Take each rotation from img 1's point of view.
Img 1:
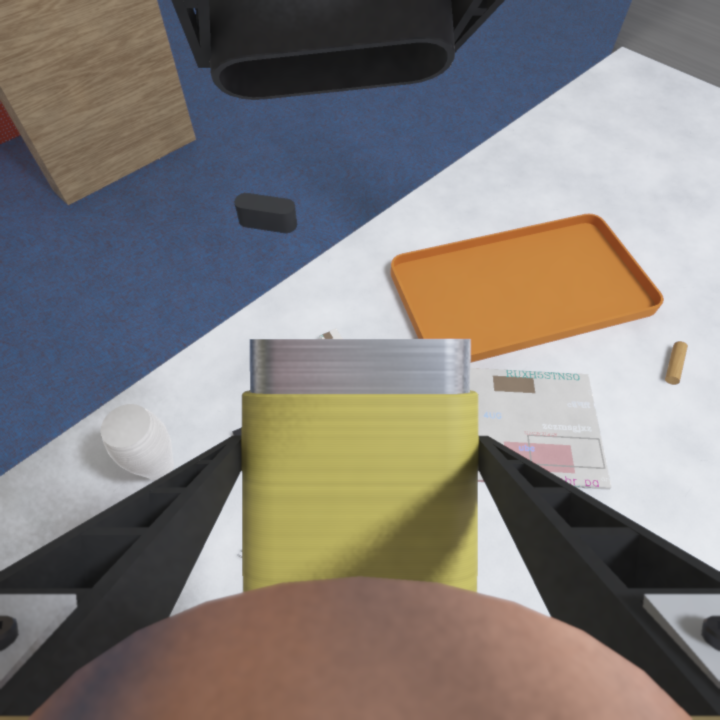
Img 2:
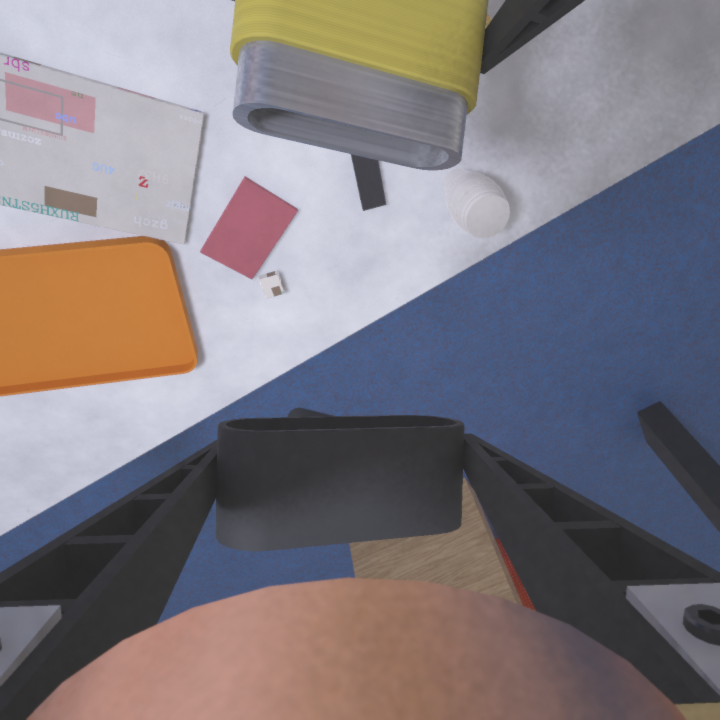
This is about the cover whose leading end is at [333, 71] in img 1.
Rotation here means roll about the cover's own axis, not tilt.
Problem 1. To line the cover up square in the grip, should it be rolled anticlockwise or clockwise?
Clockwise
